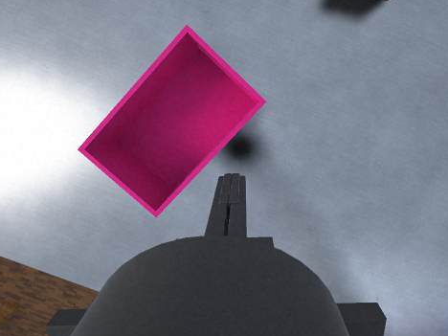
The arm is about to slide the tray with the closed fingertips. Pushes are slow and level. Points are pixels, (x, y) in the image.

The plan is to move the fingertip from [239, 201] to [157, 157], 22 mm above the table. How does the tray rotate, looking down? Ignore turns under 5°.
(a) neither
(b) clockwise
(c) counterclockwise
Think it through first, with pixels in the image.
In the image, it goes mostly left.
The center of mass is at [181, 123].
The push's line passes below the center of mass.
Pushing left, below the center of mass, turns it clockwise.
Answer: b
